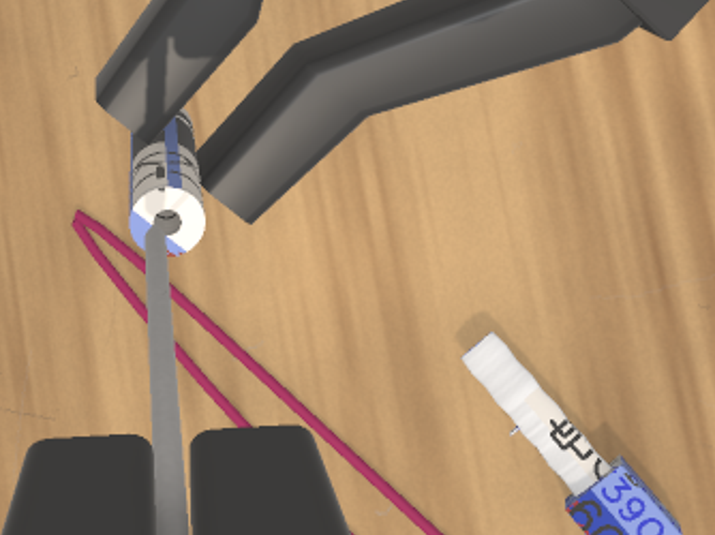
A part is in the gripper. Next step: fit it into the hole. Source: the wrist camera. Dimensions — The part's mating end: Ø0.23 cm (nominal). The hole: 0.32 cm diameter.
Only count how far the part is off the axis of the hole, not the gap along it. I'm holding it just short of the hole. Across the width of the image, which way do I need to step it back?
To the right.
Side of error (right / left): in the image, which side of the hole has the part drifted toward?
Left
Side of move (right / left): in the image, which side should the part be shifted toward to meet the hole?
Right
